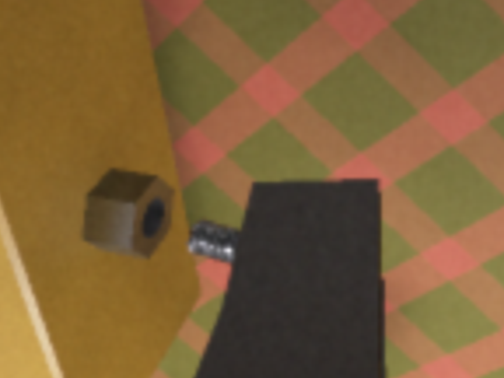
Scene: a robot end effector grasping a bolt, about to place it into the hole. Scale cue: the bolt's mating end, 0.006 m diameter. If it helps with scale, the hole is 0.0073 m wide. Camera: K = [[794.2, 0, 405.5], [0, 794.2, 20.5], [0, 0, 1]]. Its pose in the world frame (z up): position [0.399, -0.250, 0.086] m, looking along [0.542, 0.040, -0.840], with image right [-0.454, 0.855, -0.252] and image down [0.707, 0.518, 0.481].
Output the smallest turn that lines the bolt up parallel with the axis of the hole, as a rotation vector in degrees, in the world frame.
[-6, -3, -1]
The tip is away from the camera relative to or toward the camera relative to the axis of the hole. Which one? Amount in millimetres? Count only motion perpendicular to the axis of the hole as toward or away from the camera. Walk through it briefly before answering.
Tip at (197, 235), hole at (153, 217)
Gap along the axis ≈ 9.7 mm
Pushed straight in, it lands at (147, 226)
Its miss has a component of 3.7 px toward the camera
Scale that way ≈ 2.8 px/mm
Offset = 3.7 / 2.8 = 1.3 mm
Answer: toward, 1.3 mm
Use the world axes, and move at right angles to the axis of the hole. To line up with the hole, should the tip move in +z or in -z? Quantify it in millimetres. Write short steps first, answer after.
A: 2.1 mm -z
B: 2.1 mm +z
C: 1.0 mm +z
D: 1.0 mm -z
Move down in the image ≈ -1.6 mm, along [0.58, 0.32, 0.74]
Move away from the camera ≈ 1.3 mm, along [0.65, 0.36, -0.67]
z: -1.6 × 0.74 + 1.3 × -0.67 = -2.1 mm
Answer: A
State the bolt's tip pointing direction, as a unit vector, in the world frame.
[0.50, -0.86, -0.12]
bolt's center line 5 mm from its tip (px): (222, 243)
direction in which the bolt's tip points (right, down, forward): [-0.93, -0.15, 0.34]
